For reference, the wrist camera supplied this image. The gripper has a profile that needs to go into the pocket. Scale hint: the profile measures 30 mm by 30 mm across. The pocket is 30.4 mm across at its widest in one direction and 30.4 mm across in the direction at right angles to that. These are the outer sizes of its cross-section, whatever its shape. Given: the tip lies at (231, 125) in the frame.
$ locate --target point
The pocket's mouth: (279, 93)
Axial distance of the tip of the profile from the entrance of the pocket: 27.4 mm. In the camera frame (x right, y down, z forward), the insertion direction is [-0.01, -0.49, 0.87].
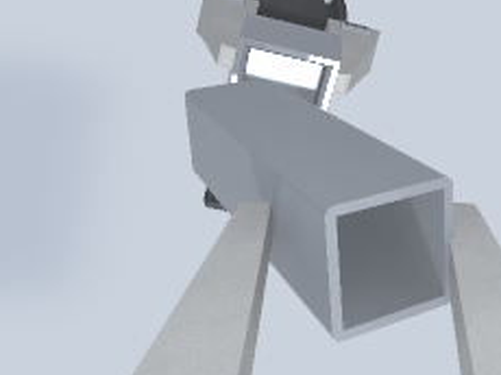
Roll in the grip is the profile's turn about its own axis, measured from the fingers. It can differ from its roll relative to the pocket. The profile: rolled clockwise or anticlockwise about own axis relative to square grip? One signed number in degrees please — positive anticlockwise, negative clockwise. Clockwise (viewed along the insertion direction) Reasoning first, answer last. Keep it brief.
Across its tip, its midline runs from (188, 133) to (271, 117)
Square in the fingers, that would run from (188, 130) to (271, 120)
So it's rolled about 4° anticlockwise
Answer: 4
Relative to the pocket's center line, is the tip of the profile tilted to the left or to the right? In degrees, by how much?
22 degrees left
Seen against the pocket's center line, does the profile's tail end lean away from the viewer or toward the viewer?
toward
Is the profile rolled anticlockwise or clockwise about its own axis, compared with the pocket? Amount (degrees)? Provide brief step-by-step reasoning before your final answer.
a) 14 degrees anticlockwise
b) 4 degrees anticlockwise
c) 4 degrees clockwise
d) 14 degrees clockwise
Across its tip, its midline runs from (188, 133) to (271, 117)
Matched to the pocket, that would run from (188, 122) to (271, 127)
So it's rolled about 14° anticlockwise
Answer: a
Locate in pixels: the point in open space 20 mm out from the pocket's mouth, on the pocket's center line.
(274, 121)
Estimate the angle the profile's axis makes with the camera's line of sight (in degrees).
23
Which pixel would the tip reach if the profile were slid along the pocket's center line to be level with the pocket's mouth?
(242, 87)
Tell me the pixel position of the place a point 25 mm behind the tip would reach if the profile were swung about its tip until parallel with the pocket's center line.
(218, 167)
